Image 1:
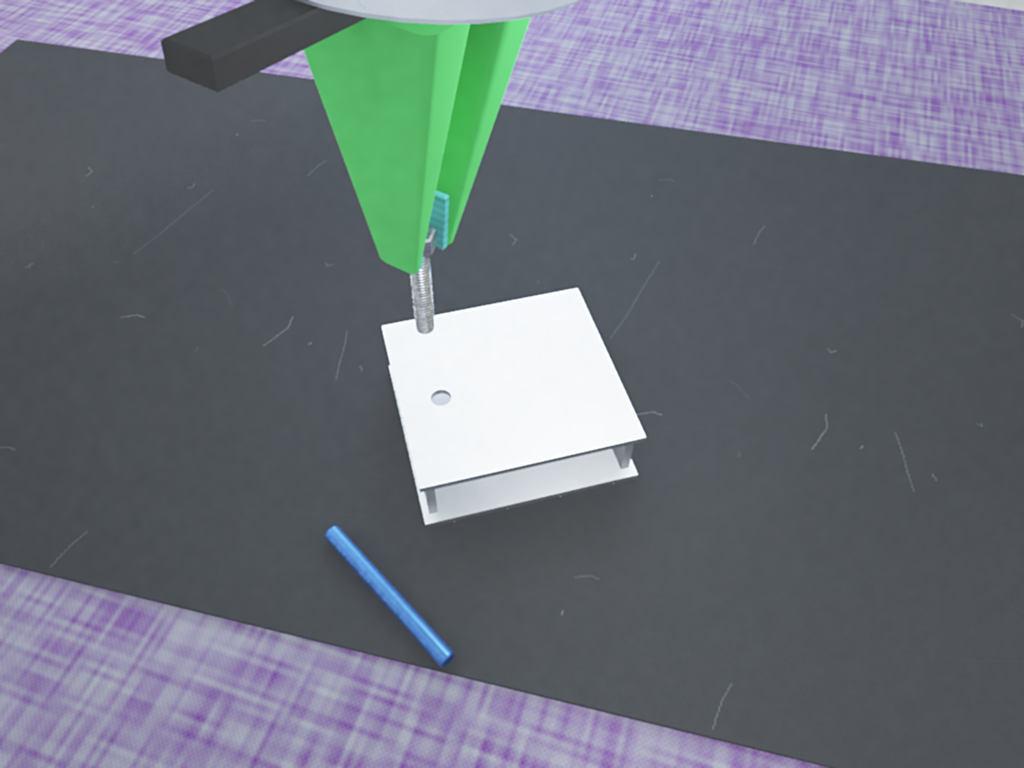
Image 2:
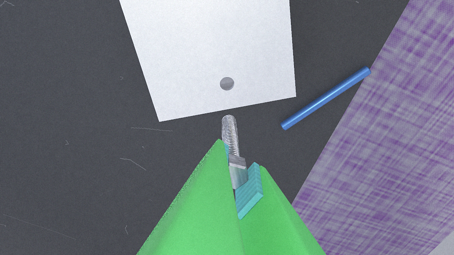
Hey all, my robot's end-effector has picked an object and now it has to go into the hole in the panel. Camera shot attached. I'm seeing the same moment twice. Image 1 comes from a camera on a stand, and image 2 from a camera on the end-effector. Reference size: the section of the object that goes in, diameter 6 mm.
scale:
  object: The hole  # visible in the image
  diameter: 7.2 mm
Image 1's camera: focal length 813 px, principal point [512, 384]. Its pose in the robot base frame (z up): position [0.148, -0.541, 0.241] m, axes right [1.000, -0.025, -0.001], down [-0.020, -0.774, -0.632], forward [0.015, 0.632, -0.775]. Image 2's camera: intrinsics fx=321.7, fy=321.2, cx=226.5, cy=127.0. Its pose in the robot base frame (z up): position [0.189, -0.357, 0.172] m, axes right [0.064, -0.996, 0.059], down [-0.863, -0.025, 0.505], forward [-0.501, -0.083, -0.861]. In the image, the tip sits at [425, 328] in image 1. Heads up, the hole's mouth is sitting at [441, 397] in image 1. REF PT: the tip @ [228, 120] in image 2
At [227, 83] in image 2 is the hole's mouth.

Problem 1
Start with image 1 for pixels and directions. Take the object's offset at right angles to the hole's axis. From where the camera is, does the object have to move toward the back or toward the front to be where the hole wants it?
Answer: front
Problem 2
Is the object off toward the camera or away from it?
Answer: away
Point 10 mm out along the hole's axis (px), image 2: [228, 92]
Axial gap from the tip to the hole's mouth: 33.3 mm
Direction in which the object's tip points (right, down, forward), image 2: [-0.03, -0.49, 0.87]
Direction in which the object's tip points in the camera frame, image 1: [-0.02, 0.66, 0.75]
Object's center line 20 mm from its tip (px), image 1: [421, 279]
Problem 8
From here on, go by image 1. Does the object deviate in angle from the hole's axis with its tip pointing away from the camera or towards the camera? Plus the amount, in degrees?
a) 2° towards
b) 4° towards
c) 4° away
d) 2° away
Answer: a
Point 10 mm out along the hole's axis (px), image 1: [438, 378]
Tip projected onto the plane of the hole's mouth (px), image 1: [433, 395]
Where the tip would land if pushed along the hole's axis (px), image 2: [224, 88]
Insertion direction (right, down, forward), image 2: [-0.06, -0.50, 0.86]
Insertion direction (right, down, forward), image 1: [0.00, 0.63, 0.77]
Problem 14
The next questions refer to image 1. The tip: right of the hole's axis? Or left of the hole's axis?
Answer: Left
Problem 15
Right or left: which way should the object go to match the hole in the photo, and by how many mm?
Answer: Right, 2.4 mm
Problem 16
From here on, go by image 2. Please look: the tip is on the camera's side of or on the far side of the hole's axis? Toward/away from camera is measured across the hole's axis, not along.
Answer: Far side
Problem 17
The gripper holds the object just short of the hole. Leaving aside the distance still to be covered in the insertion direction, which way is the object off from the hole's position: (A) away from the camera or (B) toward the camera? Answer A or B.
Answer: A
